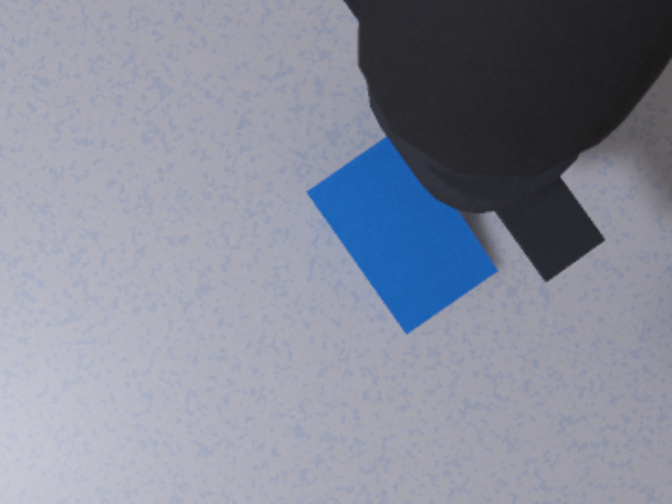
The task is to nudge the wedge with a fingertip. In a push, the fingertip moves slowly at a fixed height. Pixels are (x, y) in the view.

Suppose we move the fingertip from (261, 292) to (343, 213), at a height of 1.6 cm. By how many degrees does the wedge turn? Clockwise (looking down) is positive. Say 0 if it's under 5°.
7
